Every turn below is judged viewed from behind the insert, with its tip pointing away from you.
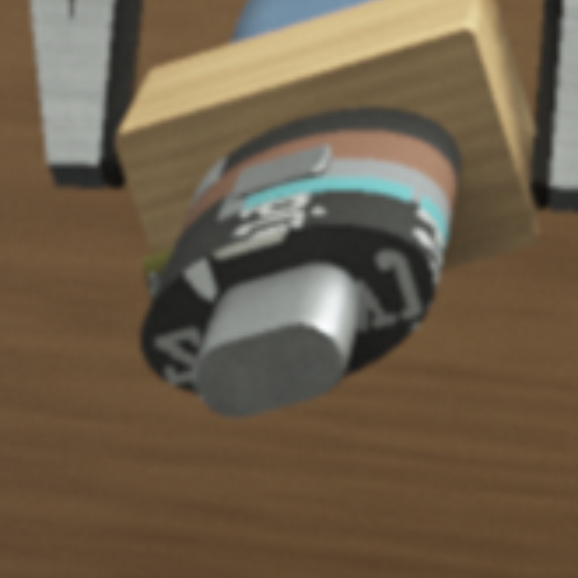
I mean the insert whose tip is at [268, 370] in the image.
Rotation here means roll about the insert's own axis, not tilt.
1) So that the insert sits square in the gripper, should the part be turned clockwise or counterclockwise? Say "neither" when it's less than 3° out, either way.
Counterclockwise

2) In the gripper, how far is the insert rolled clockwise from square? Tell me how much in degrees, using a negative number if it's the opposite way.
20
